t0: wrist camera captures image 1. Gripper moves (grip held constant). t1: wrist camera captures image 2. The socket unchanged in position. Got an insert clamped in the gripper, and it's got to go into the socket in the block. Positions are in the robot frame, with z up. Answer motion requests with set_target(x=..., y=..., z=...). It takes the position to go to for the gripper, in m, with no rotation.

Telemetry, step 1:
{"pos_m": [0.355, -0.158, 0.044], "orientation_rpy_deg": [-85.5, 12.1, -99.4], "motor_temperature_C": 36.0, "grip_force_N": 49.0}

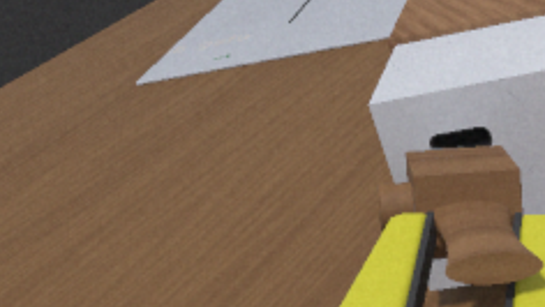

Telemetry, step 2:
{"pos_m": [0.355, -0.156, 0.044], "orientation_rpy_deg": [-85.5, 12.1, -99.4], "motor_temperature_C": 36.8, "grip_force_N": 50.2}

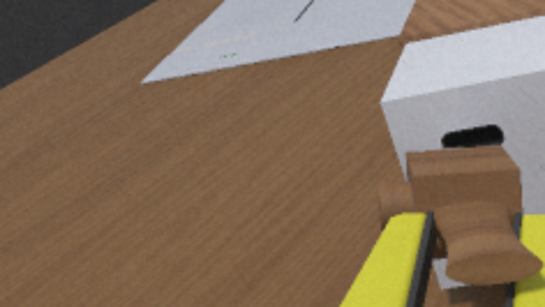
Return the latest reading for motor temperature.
36.8 C
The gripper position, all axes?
[0.355, -0.156, 0.044]
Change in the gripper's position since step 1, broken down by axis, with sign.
[0.000, 0.002, 0.000]
